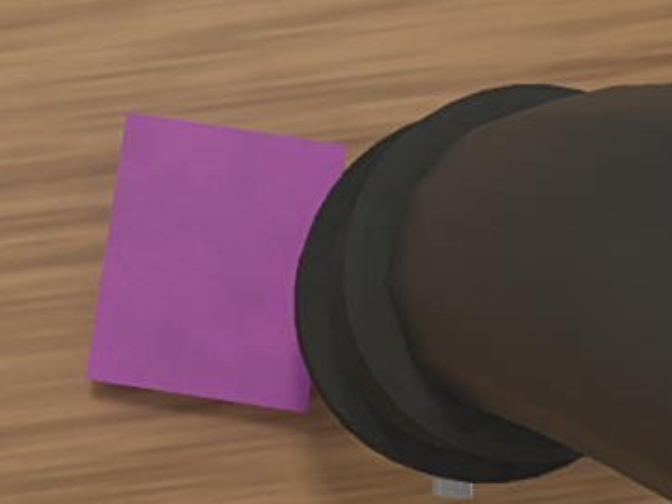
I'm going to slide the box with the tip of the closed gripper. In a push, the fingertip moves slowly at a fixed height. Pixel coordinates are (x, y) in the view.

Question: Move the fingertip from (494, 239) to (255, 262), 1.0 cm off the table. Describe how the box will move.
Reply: It slides along with almost no turn.

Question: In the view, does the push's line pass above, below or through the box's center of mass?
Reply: Through it

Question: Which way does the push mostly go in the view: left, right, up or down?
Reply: left
